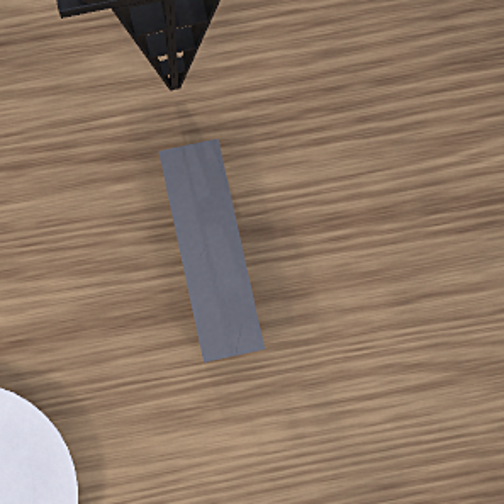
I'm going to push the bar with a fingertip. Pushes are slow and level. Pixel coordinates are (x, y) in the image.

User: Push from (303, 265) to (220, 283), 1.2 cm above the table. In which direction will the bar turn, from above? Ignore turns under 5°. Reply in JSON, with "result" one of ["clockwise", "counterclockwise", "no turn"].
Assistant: {"result": "clockwise"}
